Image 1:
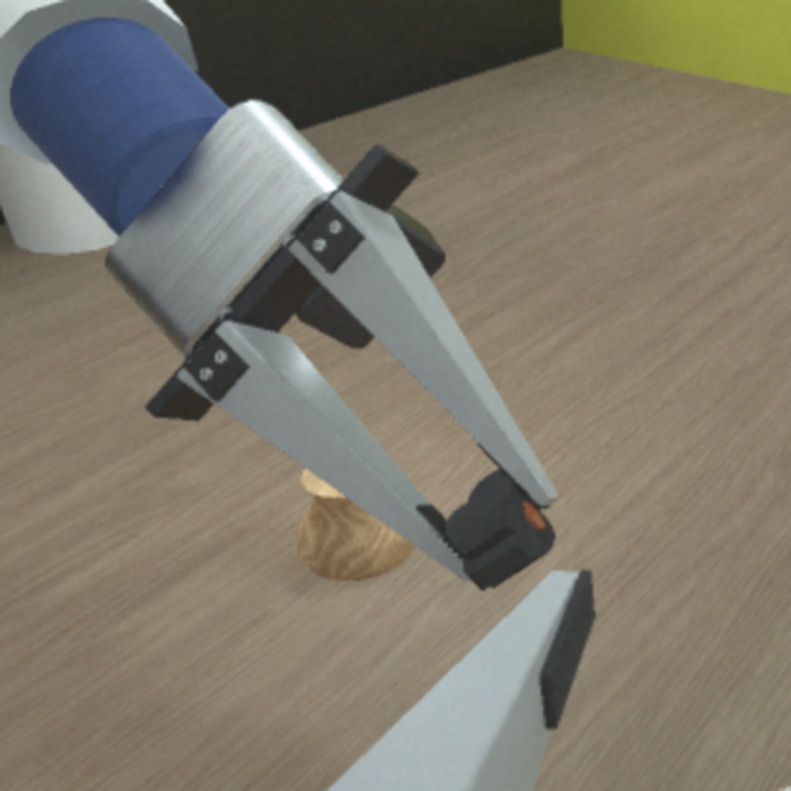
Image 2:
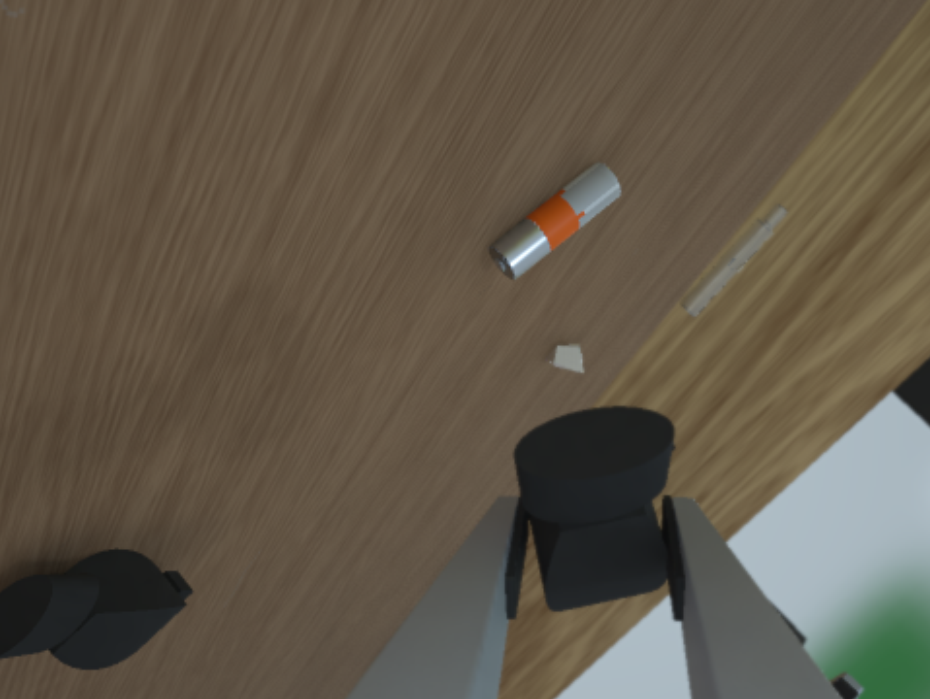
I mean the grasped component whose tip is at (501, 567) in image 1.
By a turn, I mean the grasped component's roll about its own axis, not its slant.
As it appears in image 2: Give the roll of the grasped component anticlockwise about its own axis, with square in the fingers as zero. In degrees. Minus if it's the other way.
+13
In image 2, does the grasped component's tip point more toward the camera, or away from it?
away
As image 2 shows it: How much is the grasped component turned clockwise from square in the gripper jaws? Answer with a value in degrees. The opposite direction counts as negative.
-13
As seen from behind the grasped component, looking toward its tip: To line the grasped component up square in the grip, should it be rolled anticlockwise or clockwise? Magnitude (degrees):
13° clockwise
